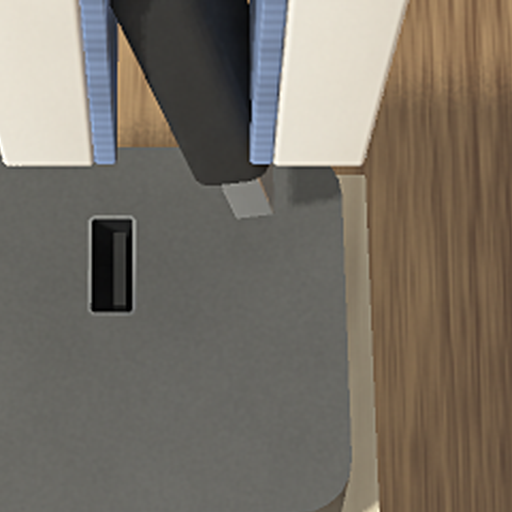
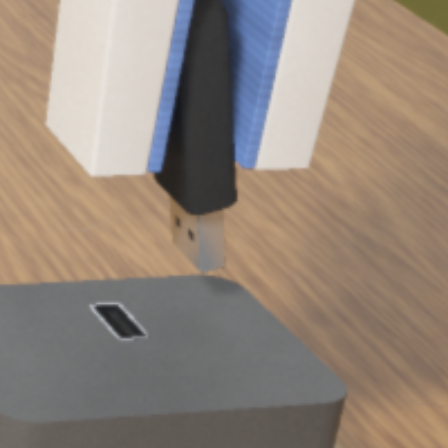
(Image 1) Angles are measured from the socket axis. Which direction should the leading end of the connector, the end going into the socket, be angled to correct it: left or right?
left
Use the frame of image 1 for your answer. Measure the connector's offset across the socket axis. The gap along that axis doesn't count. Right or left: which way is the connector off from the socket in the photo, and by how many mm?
Right, 17 mm
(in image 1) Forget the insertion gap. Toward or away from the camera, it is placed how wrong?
Too far away from the camera
